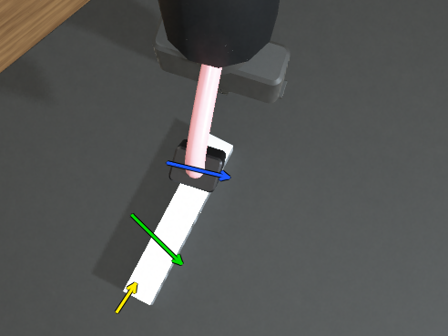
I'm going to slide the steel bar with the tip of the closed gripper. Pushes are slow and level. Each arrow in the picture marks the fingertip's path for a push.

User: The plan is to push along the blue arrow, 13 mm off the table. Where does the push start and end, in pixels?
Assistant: From (167, 162) to (228, 177)

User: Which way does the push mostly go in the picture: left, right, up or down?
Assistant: right

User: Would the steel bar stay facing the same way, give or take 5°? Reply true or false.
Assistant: false
